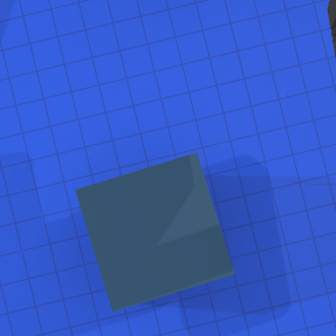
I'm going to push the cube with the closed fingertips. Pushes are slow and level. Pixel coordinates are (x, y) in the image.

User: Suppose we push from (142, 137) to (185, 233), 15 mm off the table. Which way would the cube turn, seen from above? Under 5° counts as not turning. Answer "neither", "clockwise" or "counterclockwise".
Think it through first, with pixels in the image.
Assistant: In the image, it goes mostly down.
The center of mass is at (152, 235).
The push's line passes right of the center of mass.
Pushing down, right of the center of mass, turns it clockwise.
Answer: clockwise
